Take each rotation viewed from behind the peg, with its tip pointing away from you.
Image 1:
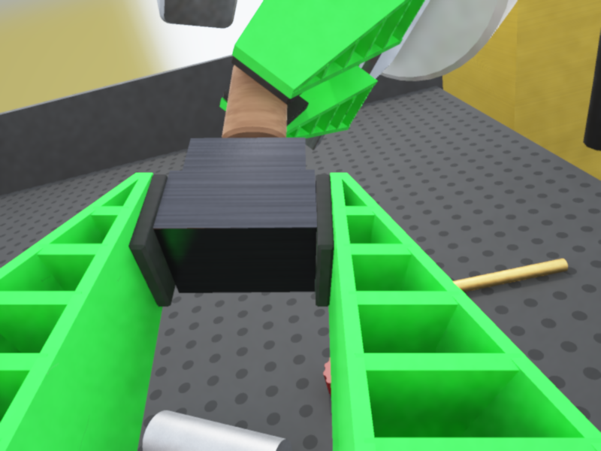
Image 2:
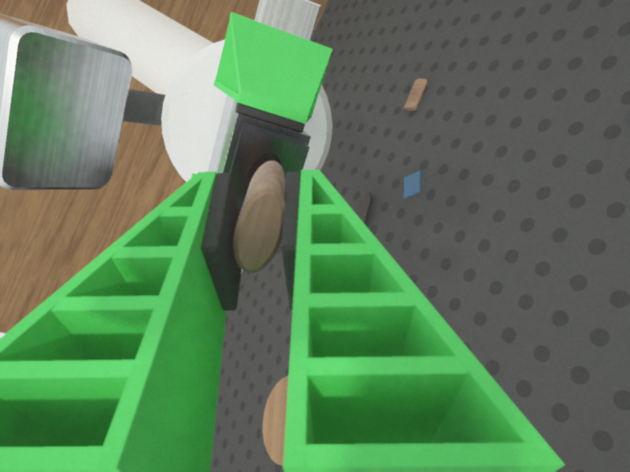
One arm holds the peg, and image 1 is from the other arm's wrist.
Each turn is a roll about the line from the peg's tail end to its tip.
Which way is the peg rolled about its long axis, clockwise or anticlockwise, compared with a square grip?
clockwise
